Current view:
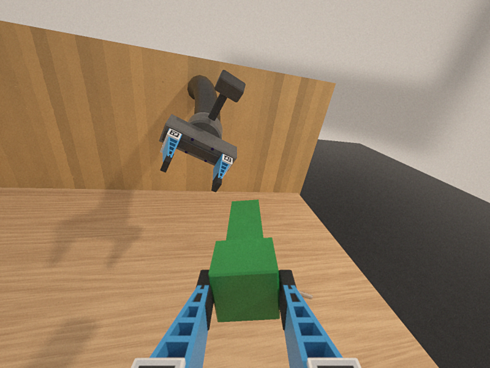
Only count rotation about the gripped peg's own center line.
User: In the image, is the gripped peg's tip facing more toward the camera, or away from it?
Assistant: Away

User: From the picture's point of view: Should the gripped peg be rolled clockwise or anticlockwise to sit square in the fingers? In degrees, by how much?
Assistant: Clockwise, 5°
